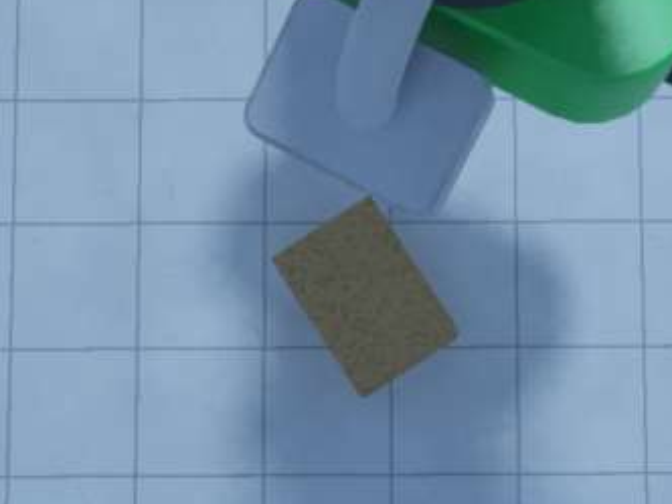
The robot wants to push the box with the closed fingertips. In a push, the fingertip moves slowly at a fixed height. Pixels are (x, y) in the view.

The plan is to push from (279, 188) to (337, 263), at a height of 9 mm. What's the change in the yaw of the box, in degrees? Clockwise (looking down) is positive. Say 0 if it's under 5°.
0
